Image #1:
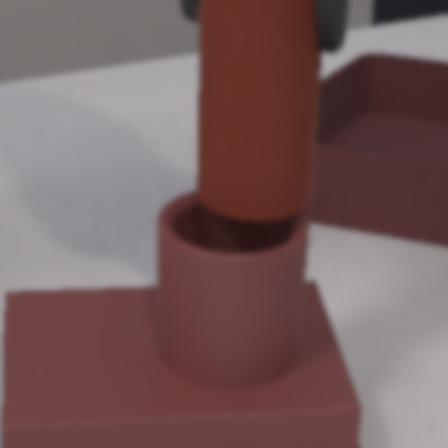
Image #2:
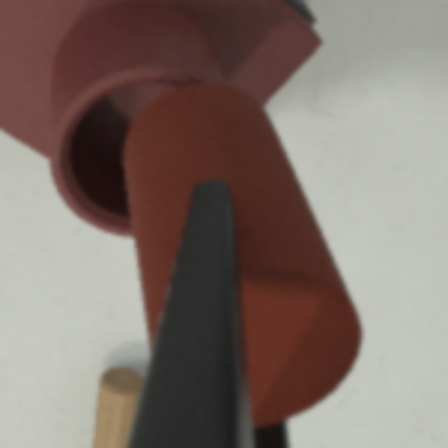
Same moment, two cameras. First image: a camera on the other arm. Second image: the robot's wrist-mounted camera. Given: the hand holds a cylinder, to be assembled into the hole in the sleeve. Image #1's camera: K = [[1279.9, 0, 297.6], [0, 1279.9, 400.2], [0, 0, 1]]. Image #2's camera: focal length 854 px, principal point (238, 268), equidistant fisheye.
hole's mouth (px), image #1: (233, 220)
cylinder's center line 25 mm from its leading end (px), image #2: (220, 221)
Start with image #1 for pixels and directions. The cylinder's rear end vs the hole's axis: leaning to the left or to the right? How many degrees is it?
0 degrees
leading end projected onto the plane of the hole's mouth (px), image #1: (253, 204)
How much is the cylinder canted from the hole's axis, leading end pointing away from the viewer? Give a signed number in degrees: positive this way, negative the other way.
0
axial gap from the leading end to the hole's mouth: 3 mm
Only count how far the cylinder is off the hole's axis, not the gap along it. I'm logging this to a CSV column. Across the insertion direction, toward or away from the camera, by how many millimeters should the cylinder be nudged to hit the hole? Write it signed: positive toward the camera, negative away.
10
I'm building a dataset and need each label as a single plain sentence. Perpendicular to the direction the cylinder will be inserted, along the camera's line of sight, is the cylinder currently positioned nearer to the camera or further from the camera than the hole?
It is positioned further from the camera.
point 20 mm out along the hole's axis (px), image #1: (236, 151)
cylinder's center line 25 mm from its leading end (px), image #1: (258, 106)
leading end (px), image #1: (254, 192)
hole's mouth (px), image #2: (147, 158)
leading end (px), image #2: (201, 153)
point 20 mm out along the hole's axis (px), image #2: (157, 211)
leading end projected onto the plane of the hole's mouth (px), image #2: (199, 145)
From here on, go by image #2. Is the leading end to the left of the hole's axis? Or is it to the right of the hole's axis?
right
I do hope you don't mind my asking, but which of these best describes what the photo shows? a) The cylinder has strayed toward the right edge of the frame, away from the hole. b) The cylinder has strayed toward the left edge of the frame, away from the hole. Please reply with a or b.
a
